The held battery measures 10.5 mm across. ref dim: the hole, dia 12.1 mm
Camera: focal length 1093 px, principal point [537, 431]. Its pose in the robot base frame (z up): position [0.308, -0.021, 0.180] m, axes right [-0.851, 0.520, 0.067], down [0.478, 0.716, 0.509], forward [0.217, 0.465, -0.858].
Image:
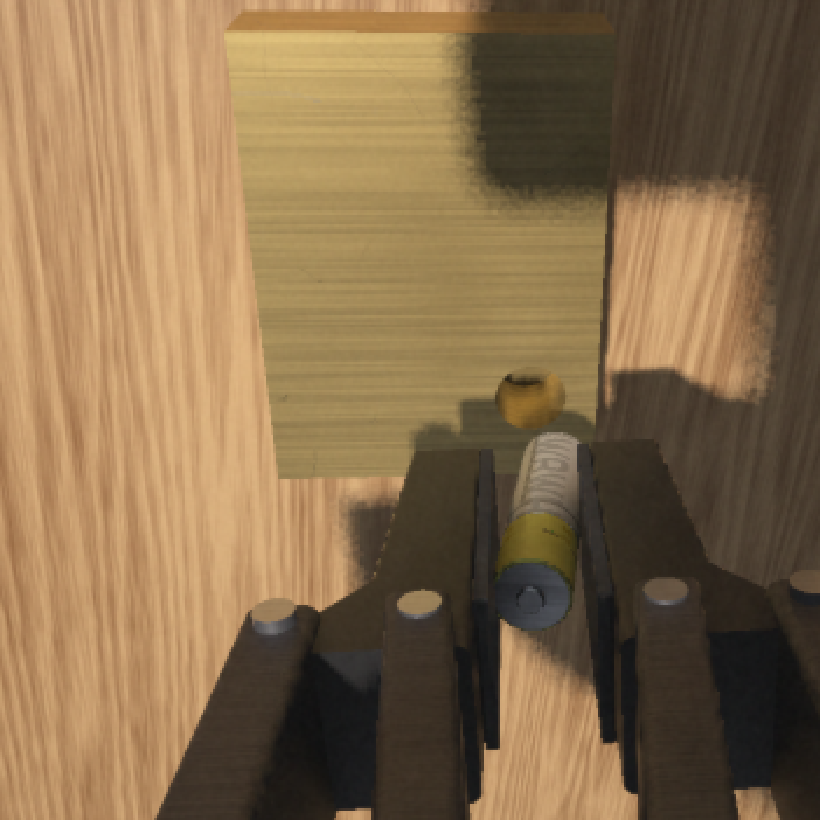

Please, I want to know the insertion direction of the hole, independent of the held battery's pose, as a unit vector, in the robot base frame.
[0.00, 0.00, -1.00]
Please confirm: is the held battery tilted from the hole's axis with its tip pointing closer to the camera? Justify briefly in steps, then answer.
If it were straight, the held battery would be seen about 33° from end-on
It's seen about 23° from end-on
Its rear end leans 33 - 23 = 10° closer to the camera, so its tip points farther from the camera
=> no
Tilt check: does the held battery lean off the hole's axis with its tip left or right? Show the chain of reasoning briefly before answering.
Tip at [555, 461]
30 mm back along its center line: [540, 545]
If it were straight, that would be at [573, 576]
The difference has a component of 28.1 px left
At about 7.29 px/mm, that's 28.1 / 7.29 = 3.9 mm
Its rear end leans asin(3.9 / 30) = 7° that way, so its tip points right
=> right
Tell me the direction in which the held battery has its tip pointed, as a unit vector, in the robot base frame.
[-0.04, 0.22, -0.97]
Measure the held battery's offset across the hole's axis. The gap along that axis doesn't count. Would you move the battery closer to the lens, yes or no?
Yes
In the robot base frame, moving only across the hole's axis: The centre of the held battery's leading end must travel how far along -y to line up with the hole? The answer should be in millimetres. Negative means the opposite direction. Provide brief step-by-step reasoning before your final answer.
Move right ≈ -2.7 mm, along [-0.91, 0.41, 0.00]
Move farther from the camera ≈ -4.2 mm, along [0.41, 0.91, 0.00]
y: -2.7 × 0.41 + -4.2 × 0.91 = -4.9 mm
=> 4.9
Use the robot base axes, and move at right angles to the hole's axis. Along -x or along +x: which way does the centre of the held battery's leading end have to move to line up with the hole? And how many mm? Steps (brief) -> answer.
Move right ≈ -2.7 mm, along [-0.91, 0.41, 0.00]
Move farther from the camera ≈ -4.2 mm, along [0.41, 0.91, 0.00]
x: -2.7 × -0.91 + -4.2 × 0.41 = 0.7 mm
=> +x, 0.7 mm
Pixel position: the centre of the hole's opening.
[530, 398]
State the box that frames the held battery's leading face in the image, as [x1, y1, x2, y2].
[524, 432, 586, 489]
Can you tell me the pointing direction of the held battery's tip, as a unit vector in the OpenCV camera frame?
[0.08, -0.36, 0.93]
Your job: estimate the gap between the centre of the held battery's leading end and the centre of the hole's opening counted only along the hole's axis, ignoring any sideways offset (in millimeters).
14.2 mm
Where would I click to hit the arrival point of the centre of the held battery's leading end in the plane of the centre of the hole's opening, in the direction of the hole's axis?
[549, 417]
